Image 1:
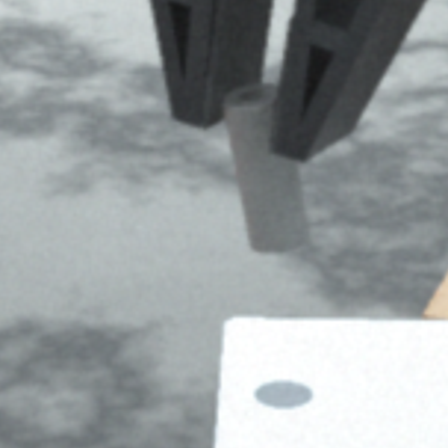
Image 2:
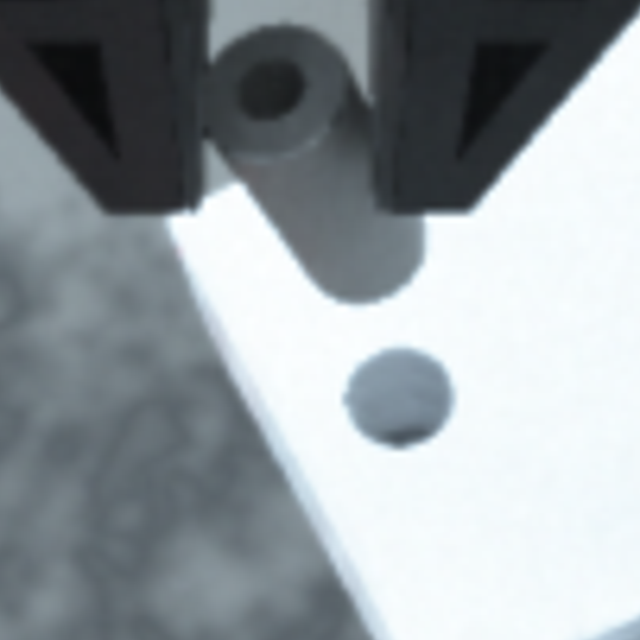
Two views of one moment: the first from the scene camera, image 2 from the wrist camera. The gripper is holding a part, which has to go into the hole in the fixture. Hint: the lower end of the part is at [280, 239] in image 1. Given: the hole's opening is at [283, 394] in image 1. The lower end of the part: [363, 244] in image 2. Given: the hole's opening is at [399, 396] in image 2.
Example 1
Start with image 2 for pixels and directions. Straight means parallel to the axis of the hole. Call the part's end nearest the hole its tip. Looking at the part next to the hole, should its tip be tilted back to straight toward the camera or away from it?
Its tip should be tilted back toward the camera.

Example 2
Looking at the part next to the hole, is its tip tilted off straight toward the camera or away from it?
Its tip is tilted off away from the camera.

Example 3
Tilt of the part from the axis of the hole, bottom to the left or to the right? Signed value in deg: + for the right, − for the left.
9

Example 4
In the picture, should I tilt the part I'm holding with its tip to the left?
Yes

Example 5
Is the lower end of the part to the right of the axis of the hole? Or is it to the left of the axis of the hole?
Left

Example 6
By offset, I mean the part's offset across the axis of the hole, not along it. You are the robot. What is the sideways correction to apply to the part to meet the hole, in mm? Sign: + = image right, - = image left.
+1.0 mm
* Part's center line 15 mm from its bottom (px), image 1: [263, 152]
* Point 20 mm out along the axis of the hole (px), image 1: [284, 285]
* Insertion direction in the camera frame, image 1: [-0.01, 0.85, 0.52]
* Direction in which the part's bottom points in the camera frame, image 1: [0.17, 0.83, 0.53]
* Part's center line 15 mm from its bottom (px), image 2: [311, 157]
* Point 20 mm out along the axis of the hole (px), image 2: [384, 294]
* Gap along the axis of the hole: 2.78 cm
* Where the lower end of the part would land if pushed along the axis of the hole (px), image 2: [388, 395]
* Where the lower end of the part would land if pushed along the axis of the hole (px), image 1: [278, 392]

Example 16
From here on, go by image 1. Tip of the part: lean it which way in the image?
Left

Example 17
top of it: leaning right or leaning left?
left
